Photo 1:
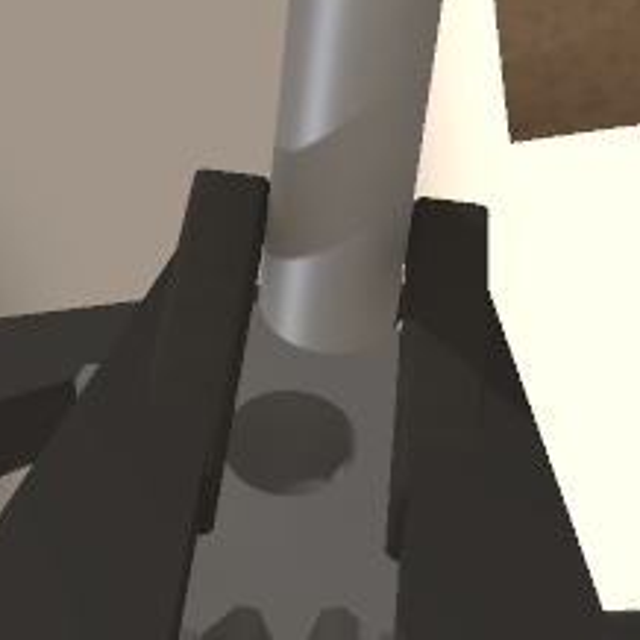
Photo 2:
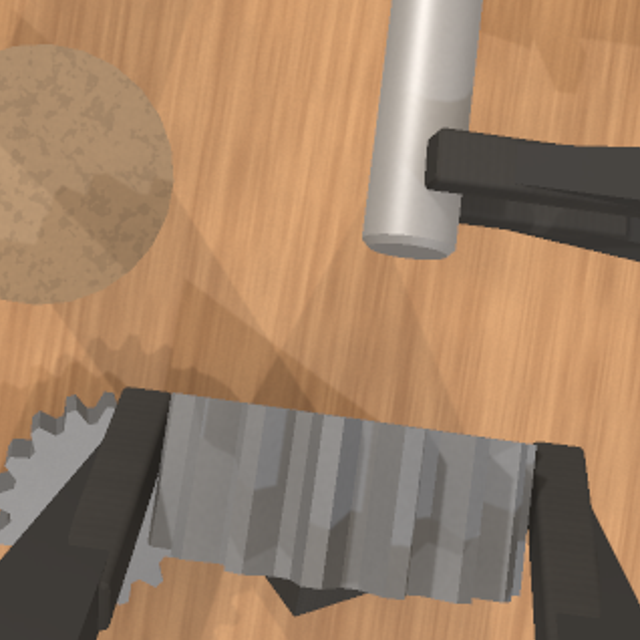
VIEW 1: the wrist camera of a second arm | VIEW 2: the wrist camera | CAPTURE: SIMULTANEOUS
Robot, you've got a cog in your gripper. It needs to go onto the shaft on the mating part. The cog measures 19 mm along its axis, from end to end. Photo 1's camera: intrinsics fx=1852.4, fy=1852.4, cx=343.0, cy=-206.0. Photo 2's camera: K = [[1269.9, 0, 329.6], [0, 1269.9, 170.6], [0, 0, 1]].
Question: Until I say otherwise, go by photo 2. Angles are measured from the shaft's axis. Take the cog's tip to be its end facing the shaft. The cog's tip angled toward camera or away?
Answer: toward

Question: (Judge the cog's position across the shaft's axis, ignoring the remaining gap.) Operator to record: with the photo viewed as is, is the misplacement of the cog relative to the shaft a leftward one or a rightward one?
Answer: Leftward

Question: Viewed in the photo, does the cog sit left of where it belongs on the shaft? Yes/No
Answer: Yes

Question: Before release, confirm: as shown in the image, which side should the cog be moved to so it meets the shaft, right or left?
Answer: Right

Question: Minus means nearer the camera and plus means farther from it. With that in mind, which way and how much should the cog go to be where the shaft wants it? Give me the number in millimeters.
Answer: +3.3 mm

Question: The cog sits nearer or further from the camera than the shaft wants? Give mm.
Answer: Nearer, 3.3 mm.
